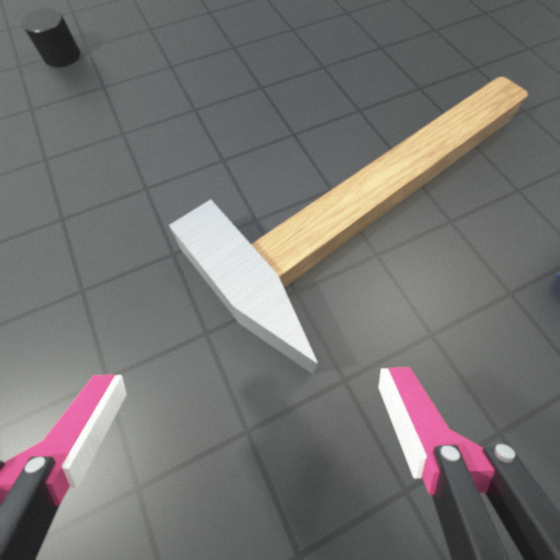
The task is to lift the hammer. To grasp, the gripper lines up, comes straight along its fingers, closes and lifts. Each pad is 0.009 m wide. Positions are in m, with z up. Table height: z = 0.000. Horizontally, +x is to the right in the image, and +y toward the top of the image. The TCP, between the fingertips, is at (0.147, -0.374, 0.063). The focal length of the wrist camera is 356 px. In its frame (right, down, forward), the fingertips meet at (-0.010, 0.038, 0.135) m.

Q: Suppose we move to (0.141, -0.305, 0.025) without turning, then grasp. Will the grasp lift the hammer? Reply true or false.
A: false

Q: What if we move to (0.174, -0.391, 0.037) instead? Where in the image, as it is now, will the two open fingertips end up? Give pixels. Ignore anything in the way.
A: (204, 434) and (431, 428)
